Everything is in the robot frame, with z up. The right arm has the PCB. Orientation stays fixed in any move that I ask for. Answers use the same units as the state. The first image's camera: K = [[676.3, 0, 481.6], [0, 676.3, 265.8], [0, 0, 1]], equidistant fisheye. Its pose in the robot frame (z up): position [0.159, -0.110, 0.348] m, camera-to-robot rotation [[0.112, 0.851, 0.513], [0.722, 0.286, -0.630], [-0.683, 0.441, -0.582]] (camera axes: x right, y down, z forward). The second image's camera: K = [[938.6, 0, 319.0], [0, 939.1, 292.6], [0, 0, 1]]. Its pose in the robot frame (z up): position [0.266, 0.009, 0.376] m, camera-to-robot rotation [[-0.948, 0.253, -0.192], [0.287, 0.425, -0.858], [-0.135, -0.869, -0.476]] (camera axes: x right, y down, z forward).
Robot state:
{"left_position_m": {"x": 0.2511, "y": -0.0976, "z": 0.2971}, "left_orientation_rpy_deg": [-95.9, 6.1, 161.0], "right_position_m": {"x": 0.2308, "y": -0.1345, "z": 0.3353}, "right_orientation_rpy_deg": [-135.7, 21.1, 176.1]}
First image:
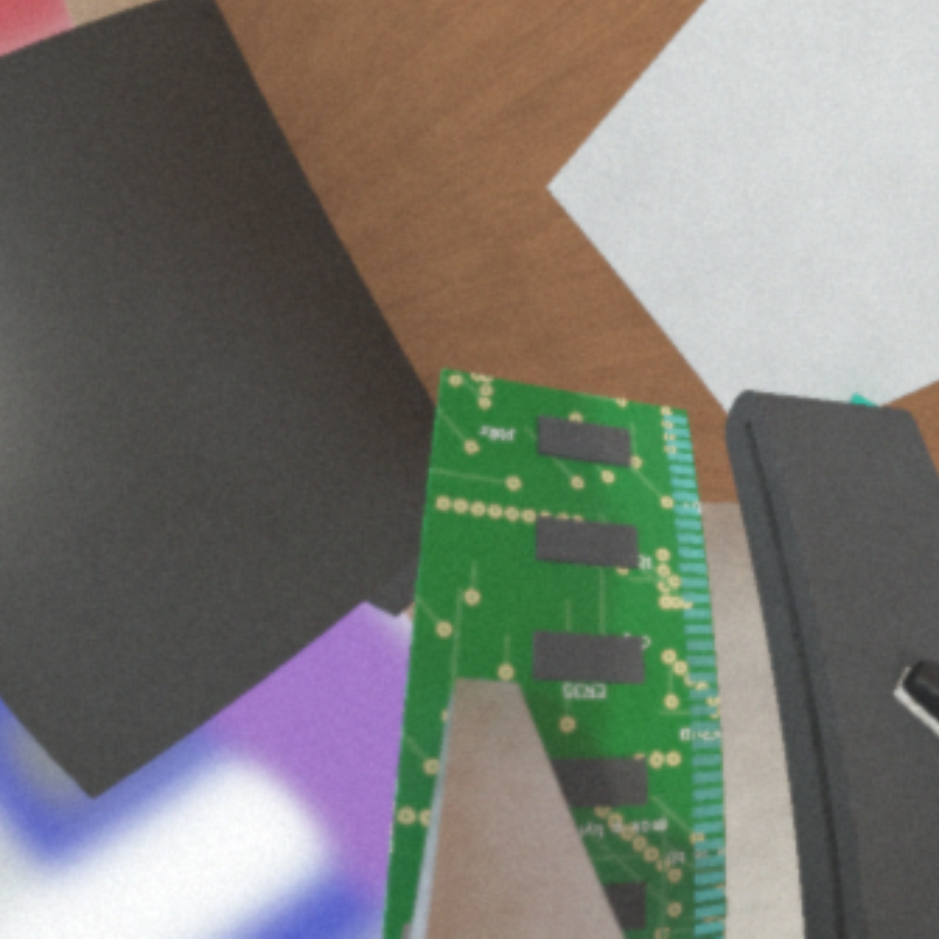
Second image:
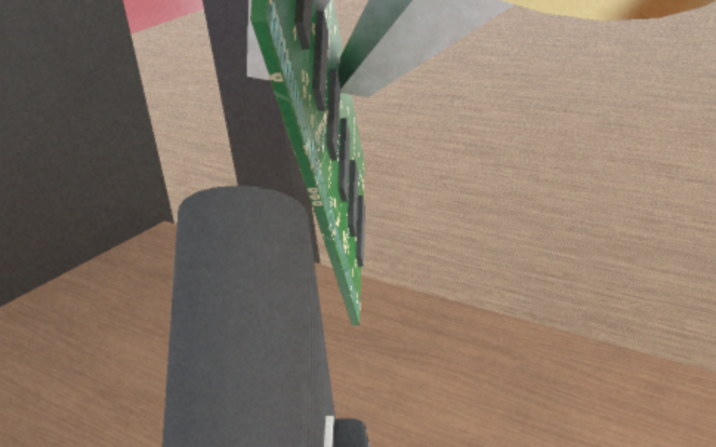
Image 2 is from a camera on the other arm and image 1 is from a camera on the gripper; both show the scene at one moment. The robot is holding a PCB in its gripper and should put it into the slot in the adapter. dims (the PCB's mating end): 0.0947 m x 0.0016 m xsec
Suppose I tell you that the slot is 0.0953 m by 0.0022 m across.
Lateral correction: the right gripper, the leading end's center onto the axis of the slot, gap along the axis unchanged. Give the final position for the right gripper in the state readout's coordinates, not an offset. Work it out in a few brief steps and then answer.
Now at {"x": 0.2308, "y": -0.1345, "z": 0.3353}
Move by {"x": 0.0034, "y": -0.0058, "z": -0.0045}
x: 0.2308 + 0.0034 = 0.2342
y: -0.1345 - 0.0058 = -0.1403
z: 0.3353 - 0.0045 = 0.3308
=> {"x": 0.2342, "y": -0.1403, "z": 0.3308}
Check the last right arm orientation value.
[-135.7, 21.1, 176.1]
